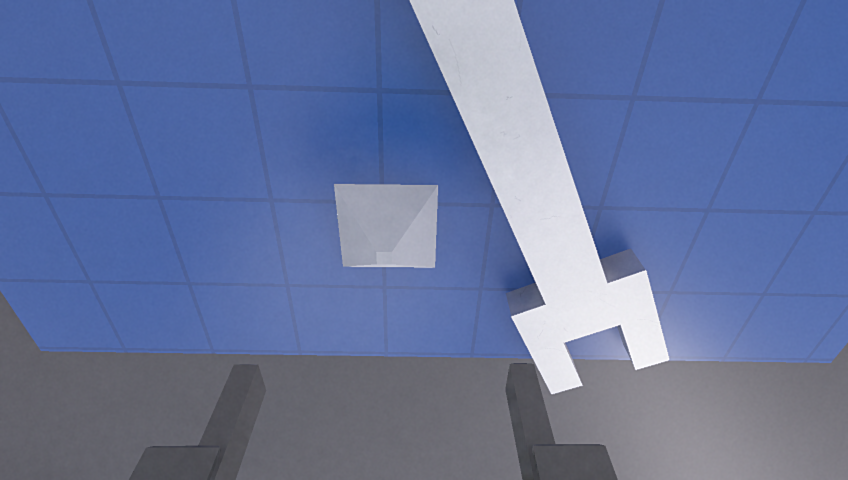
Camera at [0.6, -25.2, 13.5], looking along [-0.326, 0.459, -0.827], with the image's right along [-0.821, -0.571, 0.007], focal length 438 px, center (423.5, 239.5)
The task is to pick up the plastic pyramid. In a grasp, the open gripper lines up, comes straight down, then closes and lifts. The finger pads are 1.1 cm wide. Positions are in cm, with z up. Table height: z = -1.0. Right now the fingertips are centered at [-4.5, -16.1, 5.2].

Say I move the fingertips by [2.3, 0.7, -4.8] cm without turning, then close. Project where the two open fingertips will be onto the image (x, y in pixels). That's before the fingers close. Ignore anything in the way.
[236, 254] and [425, 253]

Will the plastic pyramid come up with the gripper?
No.

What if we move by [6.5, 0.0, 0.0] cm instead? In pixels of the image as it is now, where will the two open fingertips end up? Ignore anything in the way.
[9, 272] and [301, 272]

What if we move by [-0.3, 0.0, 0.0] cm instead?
[272, 376] and [513, 375]
